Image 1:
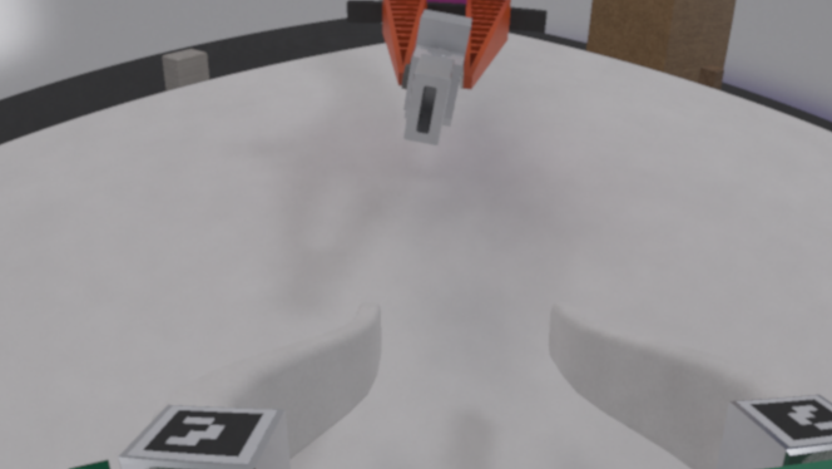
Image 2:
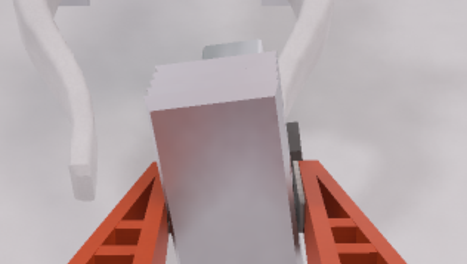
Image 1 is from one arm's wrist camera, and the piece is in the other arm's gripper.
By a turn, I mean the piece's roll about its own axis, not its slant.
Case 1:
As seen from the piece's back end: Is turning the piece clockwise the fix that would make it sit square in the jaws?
Yes

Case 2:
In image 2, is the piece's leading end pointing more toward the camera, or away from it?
Away

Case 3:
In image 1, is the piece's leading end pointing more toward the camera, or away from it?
Toward

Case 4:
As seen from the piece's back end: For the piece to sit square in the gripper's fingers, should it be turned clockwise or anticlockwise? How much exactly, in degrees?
Clockwise, 8 degrees

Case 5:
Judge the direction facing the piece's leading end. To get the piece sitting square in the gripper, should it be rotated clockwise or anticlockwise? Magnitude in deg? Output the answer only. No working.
Anticlockwise, 8 degrees
